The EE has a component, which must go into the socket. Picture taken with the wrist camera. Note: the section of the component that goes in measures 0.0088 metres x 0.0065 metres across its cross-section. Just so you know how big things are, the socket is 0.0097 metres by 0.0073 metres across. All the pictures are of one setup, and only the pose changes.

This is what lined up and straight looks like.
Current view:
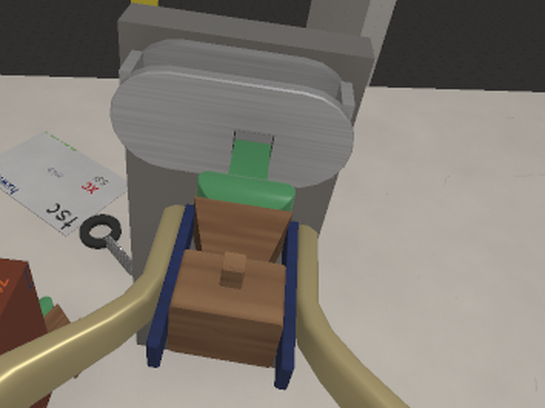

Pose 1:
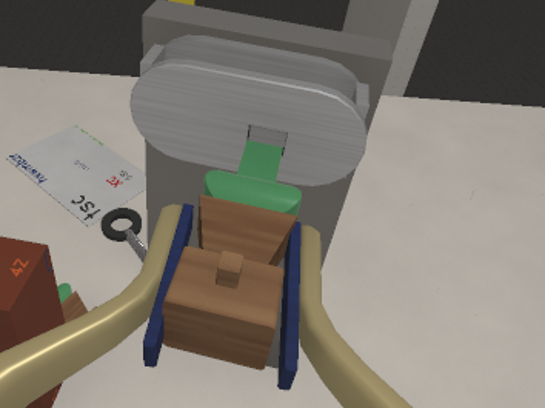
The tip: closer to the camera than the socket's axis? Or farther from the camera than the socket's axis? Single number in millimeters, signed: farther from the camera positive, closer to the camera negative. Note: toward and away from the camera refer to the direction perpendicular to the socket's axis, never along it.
-0.2
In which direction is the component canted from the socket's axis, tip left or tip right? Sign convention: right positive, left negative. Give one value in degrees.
0
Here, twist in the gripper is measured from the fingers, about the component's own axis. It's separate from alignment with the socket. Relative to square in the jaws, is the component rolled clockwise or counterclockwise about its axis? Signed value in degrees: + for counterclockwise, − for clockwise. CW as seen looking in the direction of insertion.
0
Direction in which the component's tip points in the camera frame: [0.20, -0.60, 0.78]

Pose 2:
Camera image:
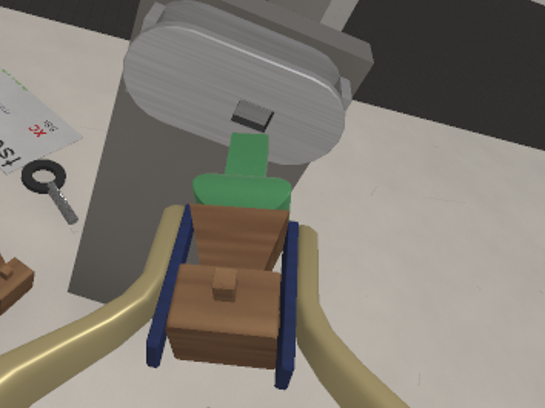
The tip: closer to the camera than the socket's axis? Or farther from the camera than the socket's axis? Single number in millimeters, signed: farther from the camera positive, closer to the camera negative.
-2.3
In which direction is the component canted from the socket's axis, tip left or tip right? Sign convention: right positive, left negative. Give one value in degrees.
-1
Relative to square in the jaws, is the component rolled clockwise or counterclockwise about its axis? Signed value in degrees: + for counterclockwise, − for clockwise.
7
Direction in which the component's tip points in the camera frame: [0.12, -0.71, 0.70]

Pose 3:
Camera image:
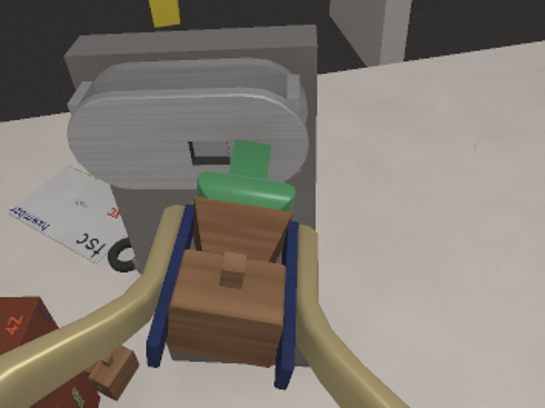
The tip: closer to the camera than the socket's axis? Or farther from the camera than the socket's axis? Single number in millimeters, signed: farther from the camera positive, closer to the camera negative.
-3.2
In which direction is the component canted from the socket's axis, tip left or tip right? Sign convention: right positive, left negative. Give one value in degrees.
2
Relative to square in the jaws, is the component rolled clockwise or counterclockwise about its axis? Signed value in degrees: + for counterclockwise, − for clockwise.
0
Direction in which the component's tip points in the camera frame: [0.12, -0.61, 0.78]

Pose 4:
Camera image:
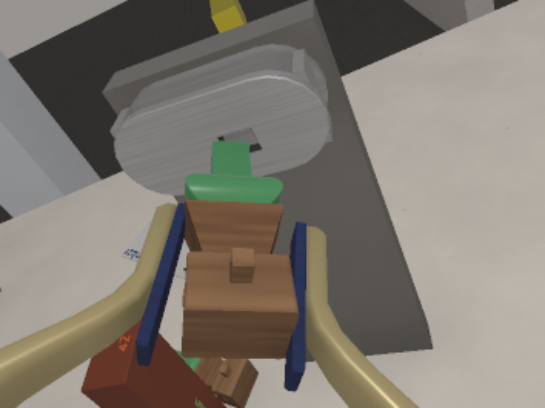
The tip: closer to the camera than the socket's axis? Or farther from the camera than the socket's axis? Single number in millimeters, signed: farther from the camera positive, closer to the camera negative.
-3.6
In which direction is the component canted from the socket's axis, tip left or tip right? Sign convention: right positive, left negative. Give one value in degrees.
-9
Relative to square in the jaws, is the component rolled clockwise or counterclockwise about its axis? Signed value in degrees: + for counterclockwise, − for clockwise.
0
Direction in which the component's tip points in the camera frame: [-0.04, -0.60, 0.80]

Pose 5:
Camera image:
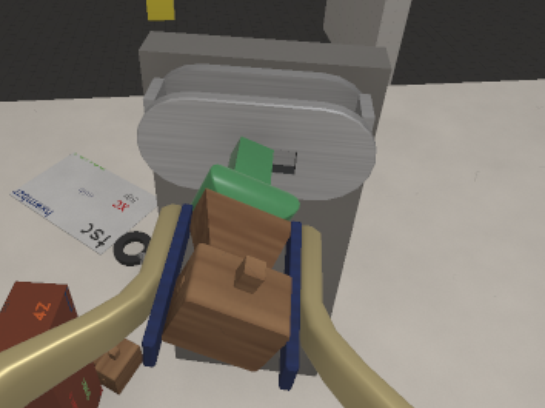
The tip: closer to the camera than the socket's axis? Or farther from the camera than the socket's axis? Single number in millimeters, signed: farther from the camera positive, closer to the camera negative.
-4.7
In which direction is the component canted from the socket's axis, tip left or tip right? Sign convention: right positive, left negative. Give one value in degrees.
0
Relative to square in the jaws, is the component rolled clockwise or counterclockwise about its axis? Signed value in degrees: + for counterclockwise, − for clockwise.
-18
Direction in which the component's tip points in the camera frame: [0.12, -0.61, 0.78]

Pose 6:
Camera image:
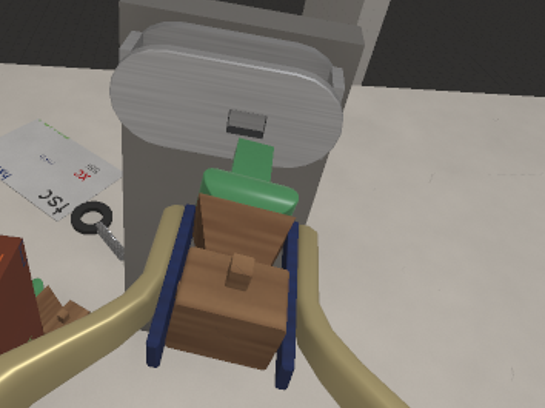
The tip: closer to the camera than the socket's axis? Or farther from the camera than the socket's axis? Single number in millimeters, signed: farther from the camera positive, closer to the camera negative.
0.8
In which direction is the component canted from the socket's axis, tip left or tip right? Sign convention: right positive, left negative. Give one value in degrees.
1
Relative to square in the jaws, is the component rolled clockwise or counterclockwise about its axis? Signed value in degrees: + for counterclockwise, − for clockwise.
-7
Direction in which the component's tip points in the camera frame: [0.13, -0.61, 0.78]

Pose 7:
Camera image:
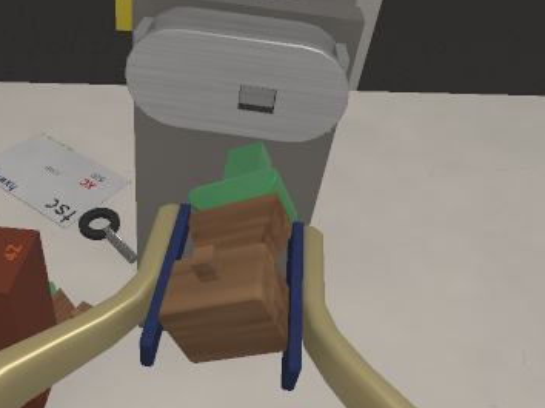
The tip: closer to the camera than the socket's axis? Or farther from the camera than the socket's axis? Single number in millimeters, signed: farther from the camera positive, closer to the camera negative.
5.2
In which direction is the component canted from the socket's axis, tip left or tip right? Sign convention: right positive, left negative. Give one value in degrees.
2
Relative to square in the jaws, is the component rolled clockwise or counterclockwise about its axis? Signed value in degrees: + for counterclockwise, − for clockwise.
29
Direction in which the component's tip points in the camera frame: [0.11, -0.57, 0.82]
